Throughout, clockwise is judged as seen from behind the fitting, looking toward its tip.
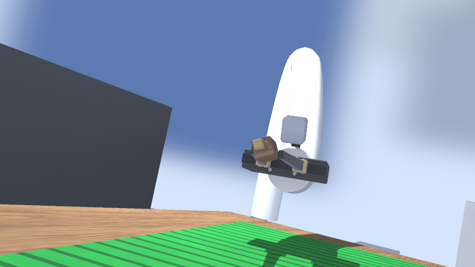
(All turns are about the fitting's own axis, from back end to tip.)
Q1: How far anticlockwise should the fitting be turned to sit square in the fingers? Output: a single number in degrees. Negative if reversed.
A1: 24
